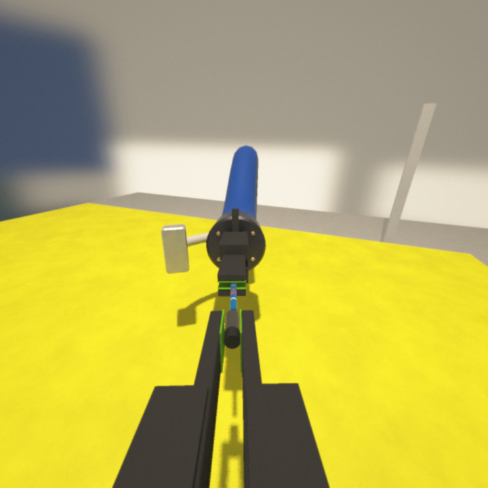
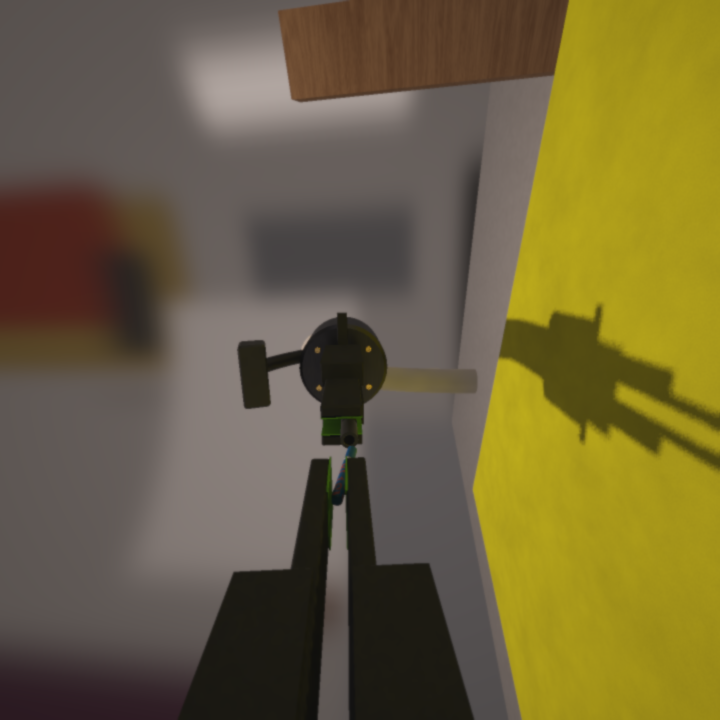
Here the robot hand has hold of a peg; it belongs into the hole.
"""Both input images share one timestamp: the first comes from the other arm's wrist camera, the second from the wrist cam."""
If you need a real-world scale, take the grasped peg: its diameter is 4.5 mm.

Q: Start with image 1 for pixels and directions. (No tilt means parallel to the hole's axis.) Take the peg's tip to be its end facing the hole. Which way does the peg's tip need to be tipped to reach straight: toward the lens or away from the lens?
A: Toward the lens, by 10°.
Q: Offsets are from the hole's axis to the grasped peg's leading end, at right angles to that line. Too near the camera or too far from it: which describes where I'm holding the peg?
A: Too far from it.
